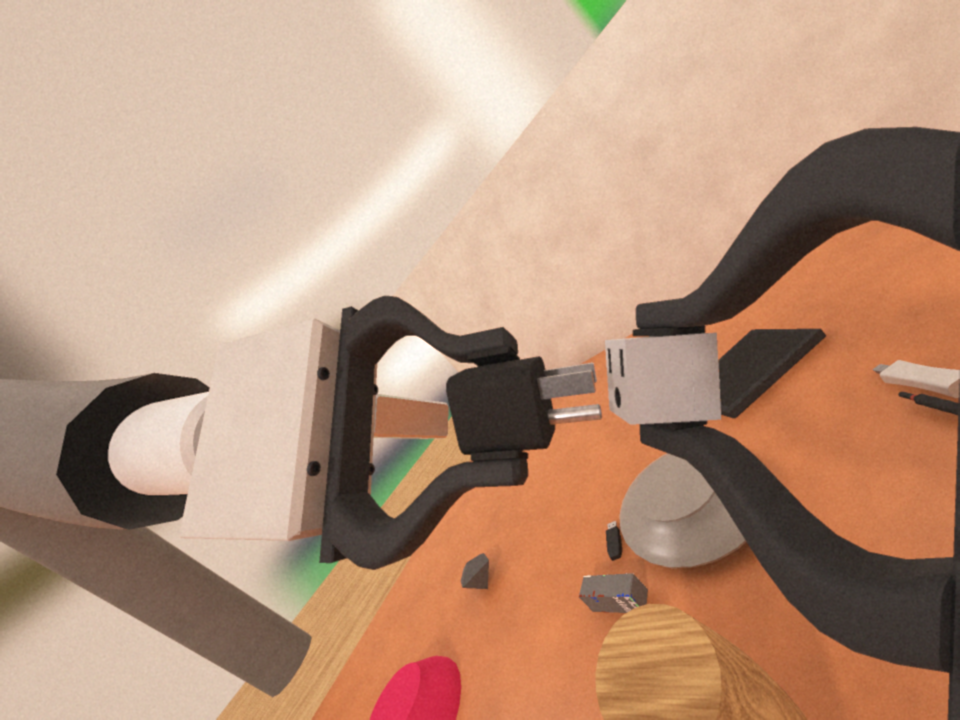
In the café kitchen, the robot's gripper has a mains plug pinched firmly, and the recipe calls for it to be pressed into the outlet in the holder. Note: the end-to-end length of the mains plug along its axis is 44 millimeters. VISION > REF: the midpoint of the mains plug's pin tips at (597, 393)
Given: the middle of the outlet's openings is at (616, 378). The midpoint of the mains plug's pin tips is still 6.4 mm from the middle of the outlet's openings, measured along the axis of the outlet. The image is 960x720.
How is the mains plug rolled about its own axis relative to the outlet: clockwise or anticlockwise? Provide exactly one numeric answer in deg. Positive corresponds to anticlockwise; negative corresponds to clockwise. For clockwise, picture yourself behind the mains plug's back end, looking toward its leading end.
-5

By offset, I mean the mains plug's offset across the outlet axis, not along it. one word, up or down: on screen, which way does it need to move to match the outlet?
up

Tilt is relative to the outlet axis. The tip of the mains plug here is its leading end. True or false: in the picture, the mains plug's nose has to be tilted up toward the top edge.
False

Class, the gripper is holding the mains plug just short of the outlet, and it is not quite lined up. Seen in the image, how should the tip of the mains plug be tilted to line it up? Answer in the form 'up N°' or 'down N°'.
down 4°

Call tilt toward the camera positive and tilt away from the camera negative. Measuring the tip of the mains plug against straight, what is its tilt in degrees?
+16°

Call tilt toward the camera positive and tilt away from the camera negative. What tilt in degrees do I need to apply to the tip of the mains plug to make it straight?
-16°

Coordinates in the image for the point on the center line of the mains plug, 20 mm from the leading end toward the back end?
(533, 401)

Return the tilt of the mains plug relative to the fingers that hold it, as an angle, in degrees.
0

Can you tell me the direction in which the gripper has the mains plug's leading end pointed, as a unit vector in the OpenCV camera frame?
[0.92, -0.16, -0.35]

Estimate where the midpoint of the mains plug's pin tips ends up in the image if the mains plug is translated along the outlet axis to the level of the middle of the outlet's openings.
(619, 391)

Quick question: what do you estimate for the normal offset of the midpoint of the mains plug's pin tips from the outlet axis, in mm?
4.6
